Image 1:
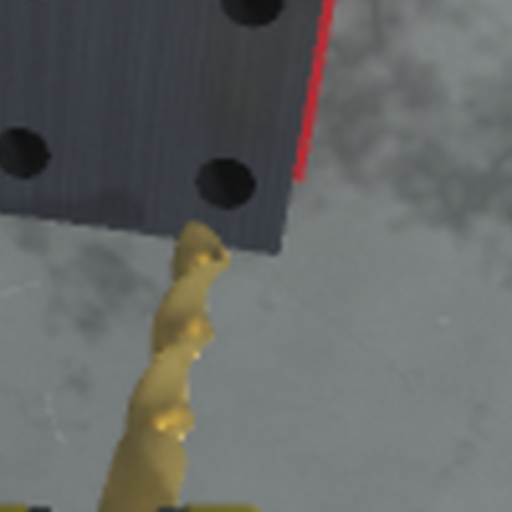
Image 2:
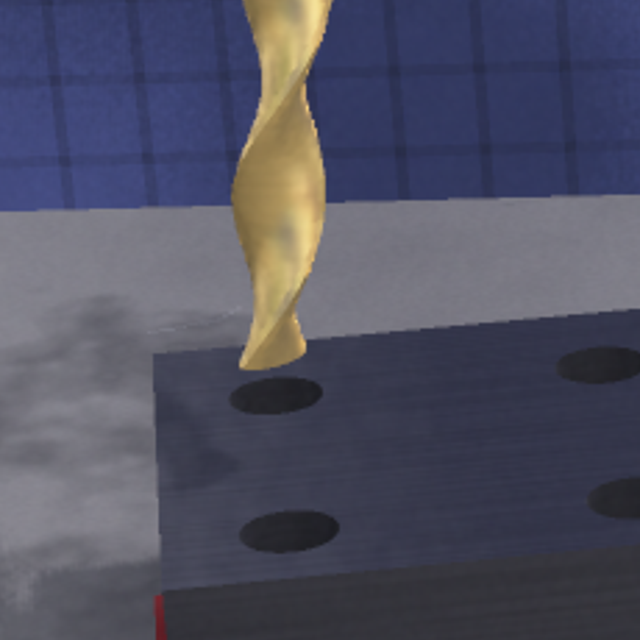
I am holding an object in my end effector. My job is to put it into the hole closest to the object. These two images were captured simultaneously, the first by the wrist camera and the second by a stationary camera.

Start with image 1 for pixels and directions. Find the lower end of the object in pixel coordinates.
(206, 243)
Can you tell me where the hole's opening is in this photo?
(225, 183)
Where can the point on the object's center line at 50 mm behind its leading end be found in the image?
(152, 449)
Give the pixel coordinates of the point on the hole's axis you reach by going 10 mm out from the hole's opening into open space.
(218, 221)
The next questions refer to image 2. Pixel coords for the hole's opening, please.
(289, 531)
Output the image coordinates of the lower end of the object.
(272, 357)
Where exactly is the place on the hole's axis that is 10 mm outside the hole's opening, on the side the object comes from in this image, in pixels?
(279, 424)
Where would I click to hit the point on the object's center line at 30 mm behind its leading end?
(285, 14)
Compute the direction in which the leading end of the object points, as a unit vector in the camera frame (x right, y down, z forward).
[-0.06, 0.92, 0.38]
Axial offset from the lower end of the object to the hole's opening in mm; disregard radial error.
16 mm
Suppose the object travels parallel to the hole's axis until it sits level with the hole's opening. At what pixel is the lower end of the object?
(289, 526)
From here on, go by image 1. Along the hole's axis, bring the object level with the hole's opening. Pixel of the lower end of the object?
(218, 182)
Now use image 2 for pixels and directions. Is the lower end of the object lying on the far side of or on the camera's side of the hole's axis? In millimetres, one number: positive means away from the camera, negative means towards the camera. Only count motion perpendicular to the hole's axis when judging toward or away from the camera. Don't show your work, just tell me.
1
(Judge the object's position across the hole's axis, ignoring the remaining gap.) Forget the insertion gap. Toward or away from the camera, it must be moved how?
Toward the camera
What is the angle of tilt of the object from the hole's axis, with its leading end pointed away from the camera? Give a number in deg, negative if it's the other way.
-1
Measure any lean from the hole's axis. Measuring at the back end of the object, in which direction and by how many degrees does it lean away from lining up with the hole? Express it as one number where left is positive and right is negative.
-7°
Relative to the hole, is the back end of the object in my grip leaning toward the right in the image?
Yes
